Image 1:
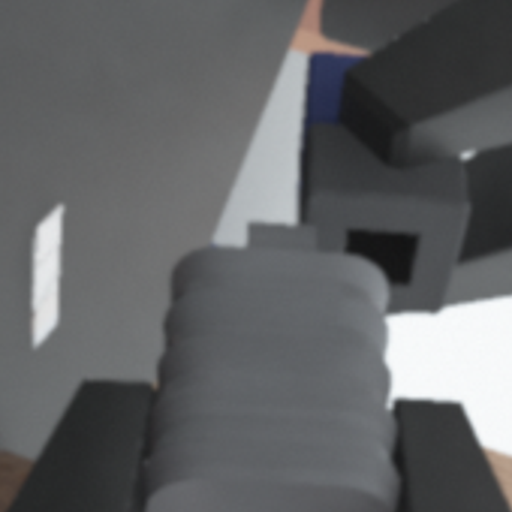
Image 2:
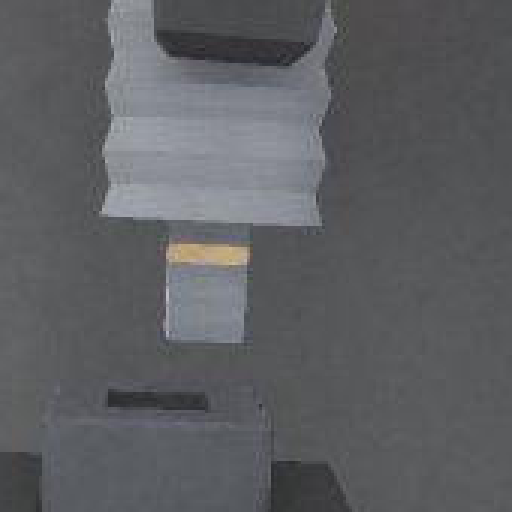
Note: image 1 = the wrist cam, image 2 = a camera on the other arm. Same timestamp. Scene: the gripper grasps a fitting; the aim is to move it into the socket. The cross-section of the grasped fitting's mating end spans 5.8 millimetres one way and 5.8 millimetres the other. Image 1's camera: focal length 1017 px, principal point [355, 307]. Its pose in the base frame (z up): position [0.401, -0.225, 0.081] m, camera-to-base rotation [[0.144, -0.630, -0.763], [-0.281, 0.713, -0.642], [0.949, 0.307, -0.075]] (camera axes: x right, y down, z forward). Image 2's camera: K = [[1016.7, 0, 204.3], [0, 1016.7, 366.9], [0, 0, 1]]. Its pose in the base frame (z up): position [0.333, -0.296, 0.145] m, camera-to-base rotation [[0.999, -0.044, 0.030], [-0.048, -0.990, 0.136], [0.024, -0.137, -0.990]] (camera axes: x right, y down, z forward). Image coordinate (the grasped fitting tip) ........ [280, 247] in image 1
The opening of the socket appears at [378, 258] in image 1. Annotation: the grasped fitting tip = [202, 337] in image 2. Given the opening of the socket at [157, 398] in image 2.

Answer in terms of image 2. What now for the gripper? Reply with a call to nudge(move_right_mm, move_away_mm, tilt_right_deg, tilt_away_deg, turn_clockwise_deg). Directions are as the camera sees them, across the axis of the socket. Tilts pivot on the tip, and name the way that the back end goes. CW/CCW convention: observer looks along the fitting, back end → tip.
nudge(-3.1, -9.4, 0, 0, 0)

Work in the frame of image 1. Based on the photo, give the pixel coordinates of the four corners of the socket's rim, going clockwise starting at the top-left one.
[346, 229], [419, 234], [408, 286], [339, 282]

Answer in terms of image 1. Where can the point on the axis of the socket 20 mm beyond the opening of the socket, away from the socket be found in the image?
[388, 432]

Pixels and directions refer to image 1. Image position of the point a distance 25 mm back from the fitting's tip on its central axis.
[269, 489]

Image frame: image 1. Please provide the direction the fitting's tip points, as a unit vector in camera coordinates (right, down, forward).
[-0.02, -0.71, 0.70]

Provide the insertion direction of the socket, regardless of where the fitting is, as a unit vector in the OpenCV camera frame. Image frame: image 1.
[-0.02, -0.71, 0.70]

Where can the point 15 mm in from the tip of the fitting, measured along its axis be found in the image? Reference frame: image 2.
[212, 141]

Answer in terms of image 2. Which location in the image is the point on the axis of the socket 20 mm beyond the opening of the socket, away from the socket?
[170, 103]

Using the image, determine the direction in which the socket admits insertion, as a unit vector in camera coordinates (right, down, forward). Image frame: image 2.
[-0.05, 0.99, 0.16]

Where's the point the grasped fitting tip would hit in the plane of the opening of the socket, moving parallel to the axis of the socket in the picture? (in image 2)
[200, 378]

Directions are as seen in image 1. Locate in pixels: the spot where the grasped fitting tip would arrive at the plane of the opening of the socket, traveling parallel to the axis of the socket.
[281, 222]

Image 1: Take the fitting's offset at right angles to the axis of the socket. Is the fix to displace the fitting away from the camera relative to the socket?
Yes

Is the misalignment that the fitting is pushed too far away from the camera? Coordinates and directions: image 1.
No

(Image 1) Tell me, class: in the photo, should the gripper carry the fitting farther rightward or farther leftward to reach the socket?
It should carry it farther rightward.

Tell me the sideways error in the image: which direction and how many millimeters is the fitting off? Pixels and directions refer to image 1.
Left, 9 mm
